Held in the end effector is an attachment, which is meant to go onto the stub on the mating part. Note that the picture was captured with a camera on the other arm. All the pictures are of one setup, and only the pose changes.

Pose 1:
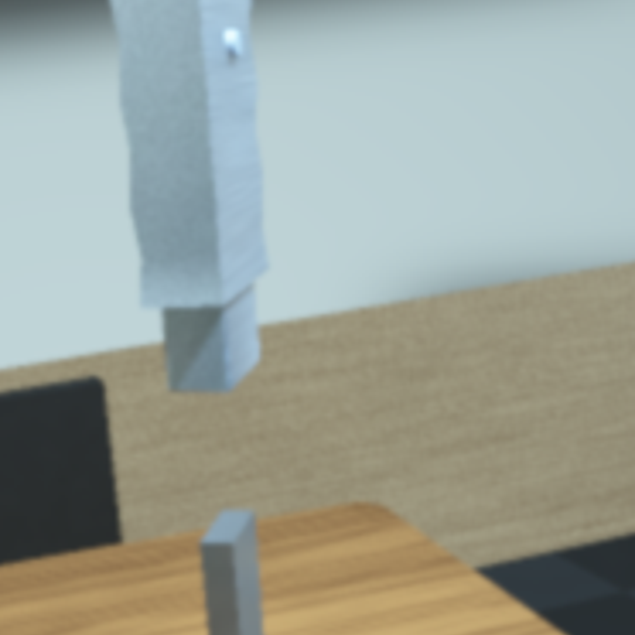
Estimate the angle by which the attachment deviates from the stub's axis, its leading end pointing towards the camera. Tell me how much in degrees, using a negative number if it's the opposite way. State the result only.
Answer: 0

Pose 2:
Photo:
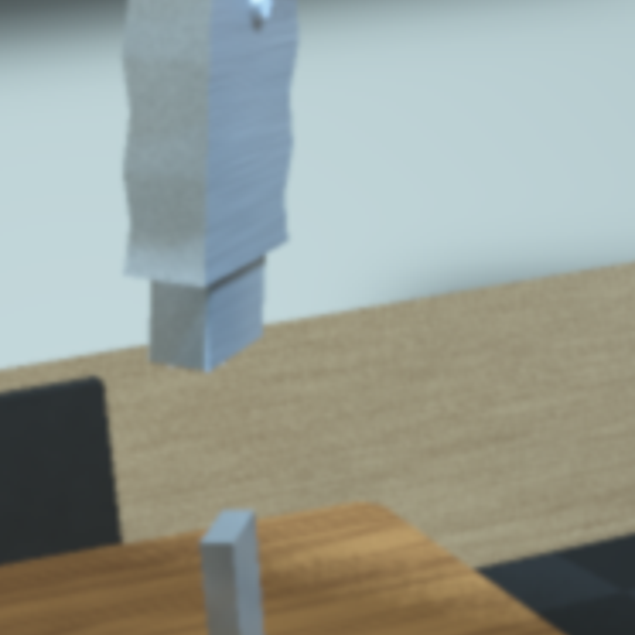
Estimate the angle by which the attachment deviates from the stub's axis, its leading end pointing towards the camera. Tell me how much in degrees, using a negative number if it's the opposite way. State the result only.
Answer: -6

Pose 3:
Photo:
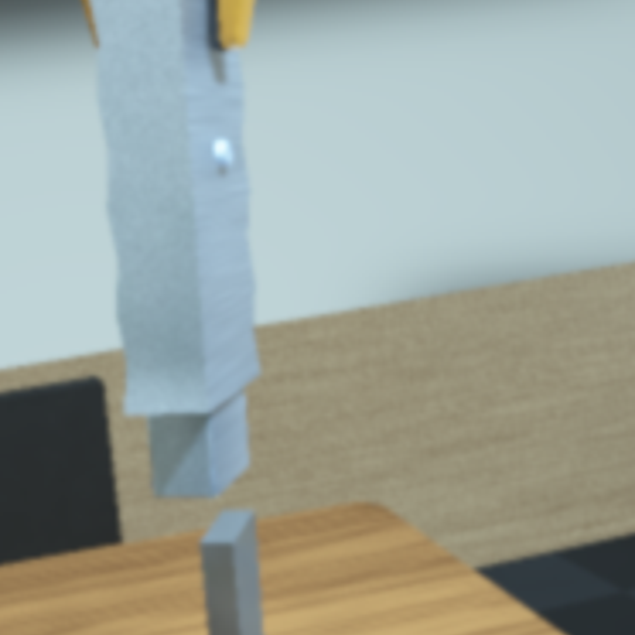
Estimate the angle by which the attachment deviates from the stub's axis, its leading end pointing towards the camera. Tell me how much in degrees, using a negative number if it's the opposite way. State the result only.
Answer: +4
